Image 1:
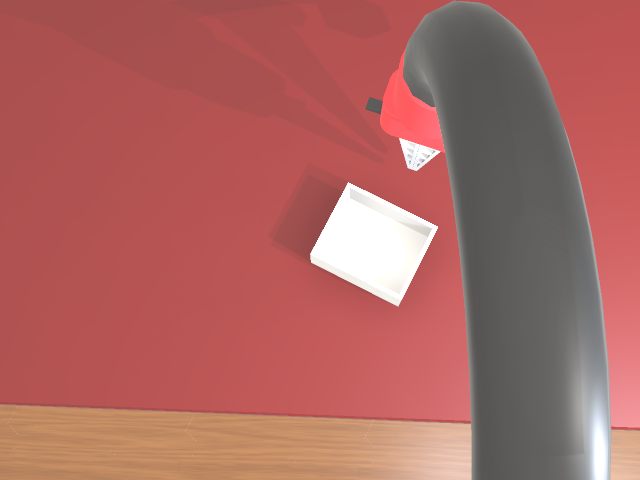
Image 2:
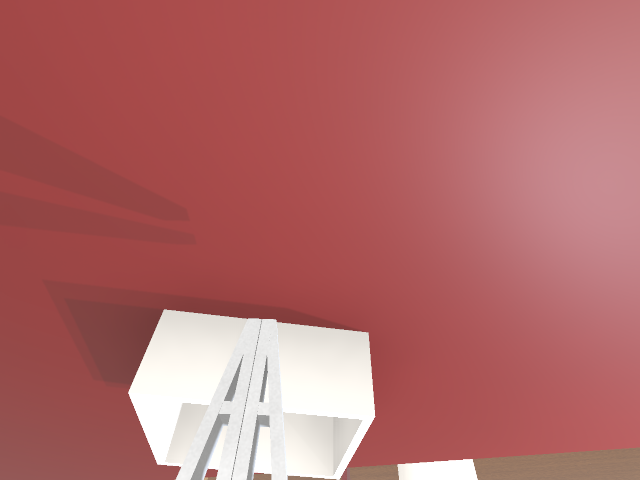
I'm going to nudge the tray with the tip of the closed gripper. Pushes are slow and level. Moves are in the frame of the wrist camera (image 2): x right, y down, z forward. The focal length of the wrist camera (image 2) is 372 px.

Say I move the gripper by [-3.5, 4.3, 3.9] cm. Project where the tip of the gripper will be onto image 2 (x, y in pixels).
[196, 403]

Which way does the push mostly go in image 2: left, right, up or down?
down

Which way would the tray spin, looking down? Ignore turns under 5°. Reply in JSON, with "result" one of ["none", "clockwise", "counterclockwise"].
{"result": "counterclockwise"}
